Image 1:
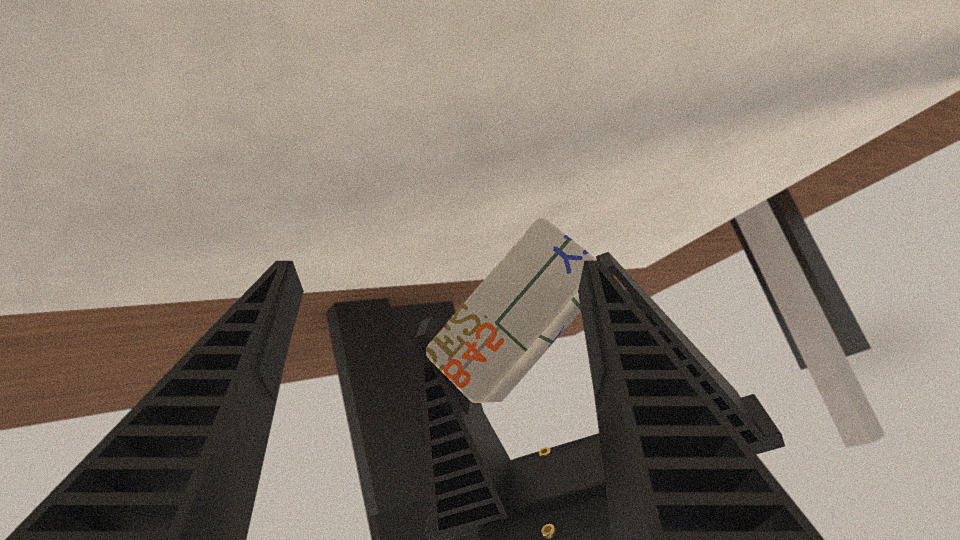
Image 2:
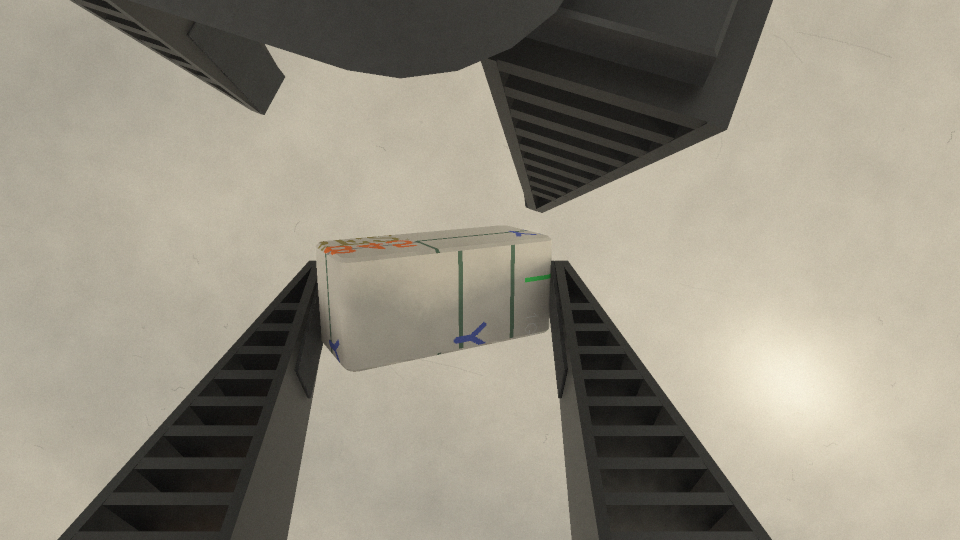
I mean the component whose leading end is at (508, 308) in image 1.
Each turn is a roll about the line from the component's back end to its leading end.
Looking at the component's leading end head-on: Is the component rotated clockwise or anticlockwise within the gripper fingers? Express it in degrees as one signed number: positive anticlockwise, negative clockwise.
+30
